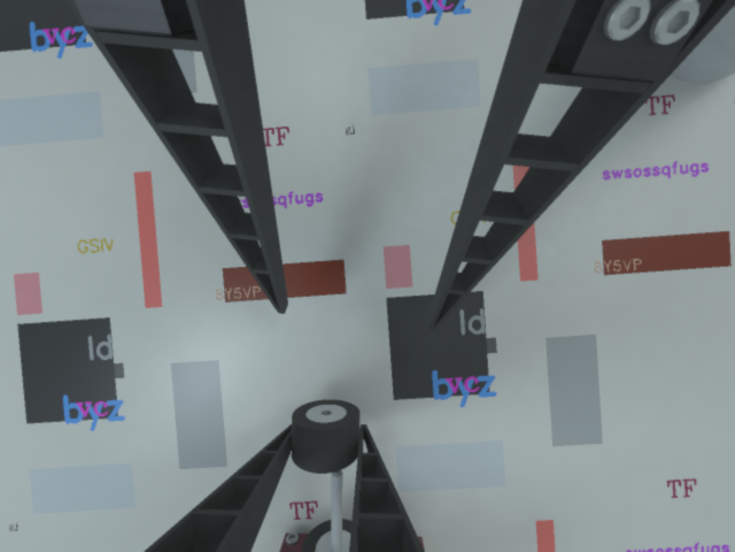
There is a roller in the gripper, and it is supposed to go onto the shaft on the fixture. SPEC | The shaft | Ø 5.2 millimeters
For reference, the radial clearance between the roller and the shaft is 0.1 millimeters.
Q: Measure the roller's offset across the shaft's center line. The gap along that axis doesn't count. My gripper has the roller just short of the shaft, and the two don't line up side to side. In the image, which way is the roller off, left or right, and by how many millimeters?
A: Left, 5.4 mm
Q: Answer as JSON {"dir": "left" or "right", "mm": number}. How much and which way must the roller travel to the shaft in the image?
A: {"dir": "right", "mm": 5.4}
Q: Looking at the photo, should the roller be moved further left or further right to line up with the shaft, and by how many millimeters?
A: Further right, 5.4 mm
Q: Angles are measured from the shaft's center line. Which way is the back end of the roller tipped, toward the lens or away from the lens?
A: Away from the lens
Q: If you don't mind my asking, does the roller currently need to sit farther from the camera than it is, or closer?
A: closer
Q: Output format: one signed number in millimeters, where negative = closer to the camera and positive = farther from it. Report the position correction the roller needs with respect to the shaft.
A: -6.5
